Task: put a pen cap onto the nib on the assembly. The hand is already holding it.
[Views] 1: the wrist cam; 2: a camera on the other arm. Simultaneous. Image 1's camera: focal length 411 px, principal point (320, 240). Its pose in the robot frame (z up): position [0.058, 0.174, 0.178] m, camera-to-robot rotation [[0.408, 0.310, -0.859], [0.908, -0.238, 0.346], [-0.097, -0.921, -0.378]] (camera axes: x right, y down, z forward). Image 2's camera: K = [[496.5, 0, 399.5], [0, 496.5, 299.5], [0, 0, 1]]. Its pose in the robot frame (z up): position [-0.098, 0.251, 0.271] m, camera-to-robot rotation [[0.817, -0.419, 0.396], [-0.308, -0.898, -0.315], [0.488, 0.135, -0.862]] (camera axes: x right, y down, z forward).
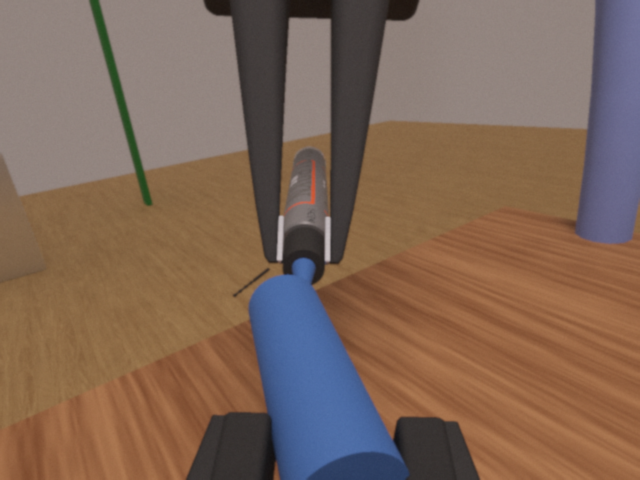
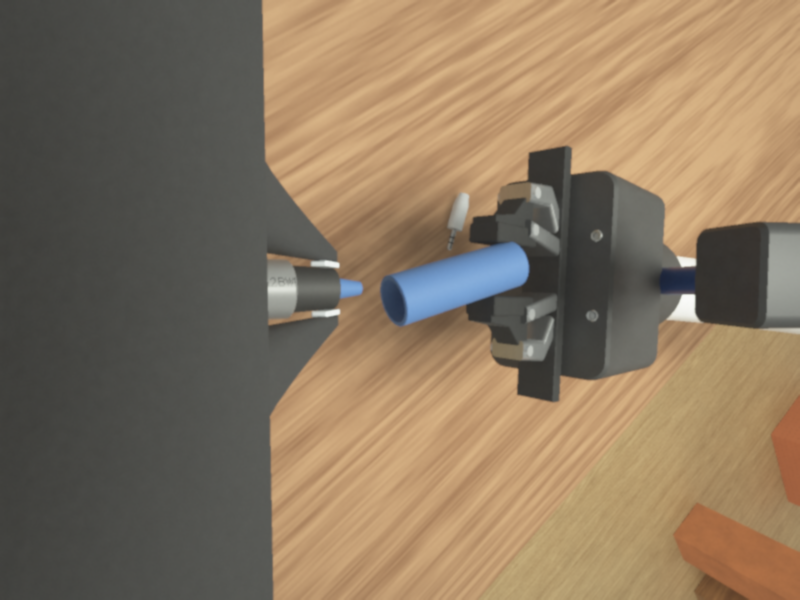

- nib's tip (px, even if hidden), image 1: (302, 286)
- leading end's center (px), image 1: (283, 305)
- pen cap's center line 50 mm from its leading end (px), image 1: (341, 472)
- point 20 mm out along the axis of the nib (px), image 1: (300, 330)
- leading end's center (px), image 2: (392, 301)
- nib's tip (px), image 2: (359, 288)
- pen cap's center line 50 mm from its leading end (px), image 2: (502, 266)
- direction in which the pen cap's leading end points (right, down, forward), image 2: [-0.85, 0.27, -0.46]
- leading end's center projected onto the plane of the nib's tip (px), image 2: (361, 302)
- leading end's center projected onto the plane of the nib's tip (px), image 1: (286, 280)
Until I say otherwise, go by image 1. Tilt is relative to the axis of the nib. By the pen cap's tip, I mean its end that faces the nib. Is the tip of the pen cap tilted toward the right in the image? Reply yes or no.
no
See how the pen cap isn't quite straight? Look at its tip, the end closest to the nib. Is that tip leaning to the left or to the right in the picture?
Left
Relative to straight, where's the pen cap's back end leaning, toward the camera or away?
It's leaning toward the camera.
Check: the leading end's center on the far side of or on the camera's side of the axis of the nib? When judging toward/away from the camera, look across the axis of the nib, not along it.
camera's side
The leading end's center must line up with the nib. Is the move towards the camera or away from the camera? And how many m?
away, 0.001 m
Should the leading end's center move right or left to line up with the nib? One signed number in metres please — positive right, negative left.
0.005
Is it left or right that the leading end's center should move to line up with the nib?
right
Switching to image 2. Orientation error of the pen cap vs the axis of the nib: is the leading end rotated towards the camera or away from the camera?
away
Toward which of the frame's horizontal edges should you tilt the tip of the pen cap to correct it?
Toward the top edge
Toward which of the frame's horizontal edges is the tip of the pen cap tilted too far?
Toward the bottom edge
